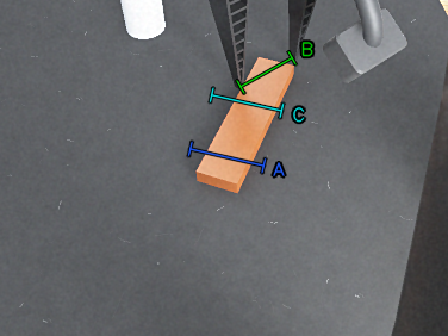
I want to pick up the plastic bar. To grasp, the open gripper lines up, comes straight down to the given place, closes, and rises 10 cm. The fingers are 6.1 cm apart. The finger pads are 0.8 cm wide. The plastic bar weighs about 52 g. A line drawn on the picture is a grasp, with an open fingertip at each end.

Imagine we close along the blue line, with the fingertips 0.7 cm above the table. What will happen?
It's held firmly, and lifts cleanly.
